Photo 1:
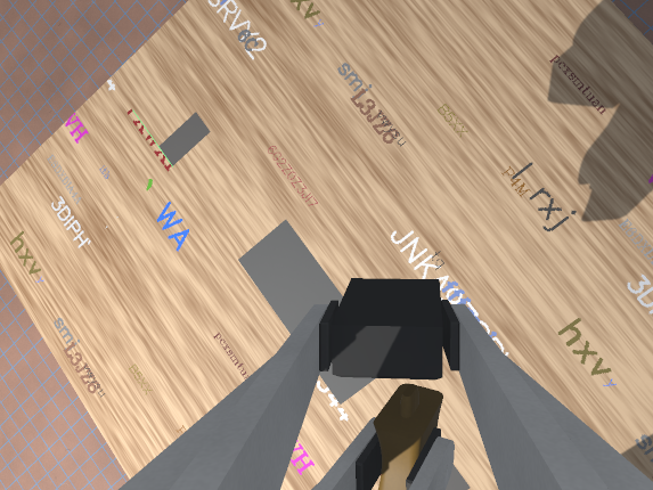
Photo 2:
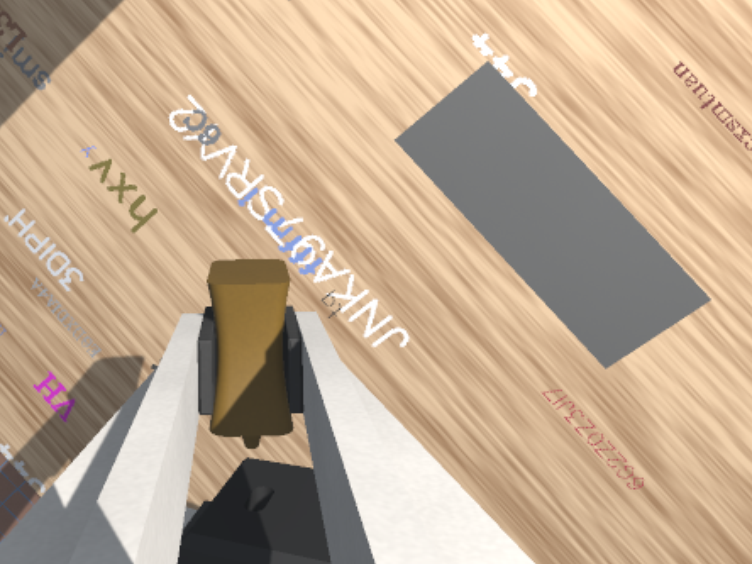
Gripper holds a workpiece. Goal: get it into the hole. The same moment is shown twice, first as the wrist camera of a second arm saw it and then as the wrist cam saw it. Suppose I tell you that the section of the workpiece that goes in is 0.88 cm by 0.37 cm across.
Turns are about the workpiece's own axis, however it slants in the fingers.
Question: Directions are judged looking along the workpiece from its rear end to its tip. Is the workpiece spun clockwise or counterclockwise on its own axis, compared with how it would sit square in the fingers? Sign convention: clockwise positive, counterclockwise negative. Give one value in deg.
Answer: 0.0
